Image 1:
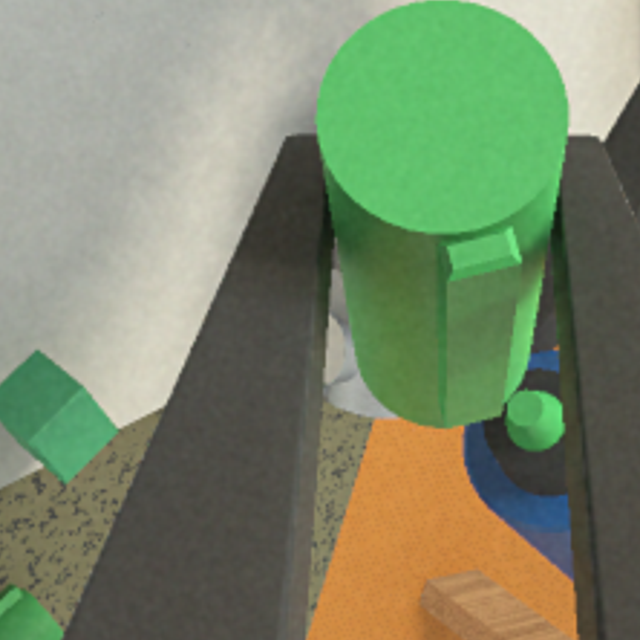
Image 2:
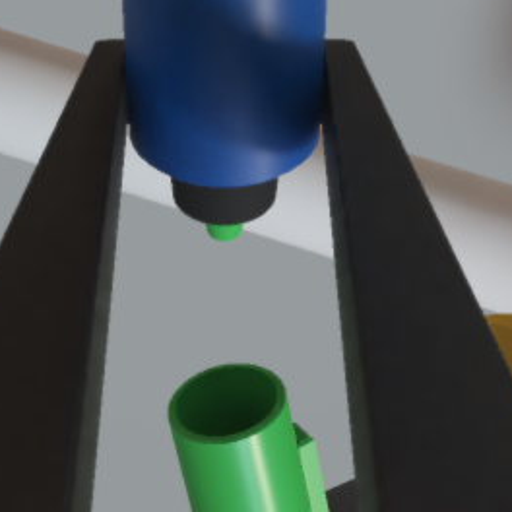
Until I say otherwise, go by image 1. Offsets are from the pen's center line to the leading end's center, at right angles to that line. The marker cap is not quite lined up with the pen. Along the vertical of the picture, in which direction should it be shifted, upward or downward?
Upward
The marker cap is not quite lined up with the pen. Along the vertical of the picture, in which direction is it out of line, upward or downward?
Downward
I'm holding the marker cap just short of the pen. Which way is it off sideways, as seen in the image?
Left.
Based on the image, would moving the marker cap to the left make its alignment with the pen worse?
Yes
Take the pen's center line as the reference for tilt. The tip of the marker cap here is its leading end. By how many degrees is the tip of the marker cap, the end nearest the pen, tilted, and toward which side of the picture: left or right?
14° to the left
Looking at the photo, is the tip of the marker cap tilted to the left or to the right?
To the left.
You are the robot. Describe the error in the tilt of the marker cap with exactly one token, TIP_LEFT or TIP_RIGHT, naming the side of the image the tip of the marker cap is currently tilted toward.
TIP_LEFT
